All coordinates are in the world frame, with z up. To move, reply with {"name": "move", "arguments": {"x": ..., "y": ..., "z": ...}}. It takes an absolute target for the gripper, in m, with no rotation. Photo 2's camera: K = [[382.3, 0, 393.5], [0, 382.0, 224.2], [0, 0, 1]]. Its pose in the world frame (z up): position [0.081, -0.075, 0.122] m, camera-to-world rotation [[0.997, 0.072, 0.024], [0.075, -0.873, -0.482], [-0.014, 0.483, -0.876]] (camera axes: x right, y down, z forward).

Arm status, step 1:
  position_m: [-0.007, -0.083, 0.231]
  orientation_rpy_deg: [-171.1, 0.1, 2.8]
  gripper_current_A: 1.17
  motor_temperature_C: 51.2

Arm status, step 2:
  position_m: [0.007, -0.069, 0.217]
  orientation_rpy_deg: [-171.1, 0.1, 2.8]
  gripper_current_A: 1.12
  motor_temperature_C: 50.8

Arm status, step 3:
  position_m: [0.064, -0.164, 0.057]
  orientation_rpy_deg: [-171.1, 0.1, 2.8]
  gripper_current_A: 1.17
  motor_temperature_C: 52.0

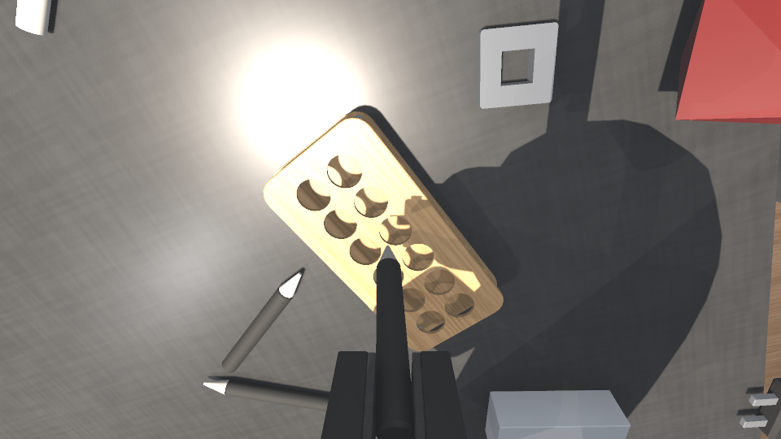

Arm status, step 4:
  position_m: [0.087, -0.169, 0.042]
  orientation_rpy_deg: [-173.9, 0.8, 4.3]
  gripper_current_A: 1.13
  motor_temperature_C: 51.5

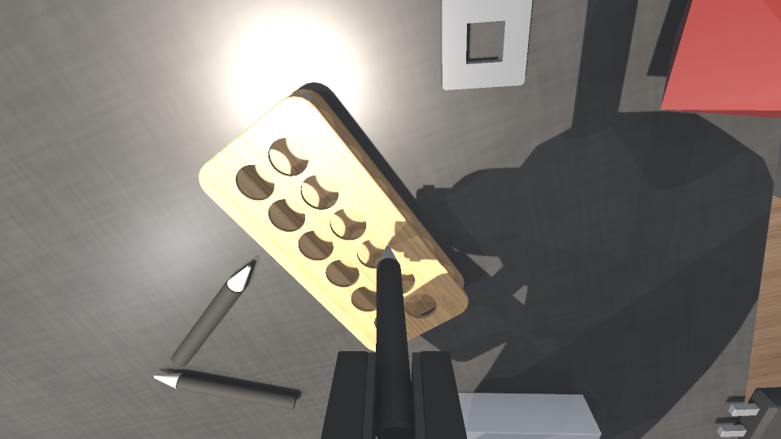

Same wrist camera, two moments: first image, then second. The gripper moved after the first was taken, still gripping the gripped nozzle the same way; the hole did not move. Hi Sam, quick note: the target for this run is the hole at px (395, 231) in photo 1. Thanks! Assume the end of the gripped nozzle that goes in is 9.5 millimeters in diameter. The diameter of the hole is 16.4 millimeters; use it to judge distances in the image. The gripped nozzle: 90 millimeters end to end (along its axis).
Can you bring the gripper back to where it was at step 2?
{"name": "move", "arguments": {"x": 0.007, "y": -0.069, "z": 0.217}}
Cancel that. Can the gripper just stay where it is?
{"name": "move", "arguments": {"x": 0.087, "y": -0.169, "z": 0.042}}
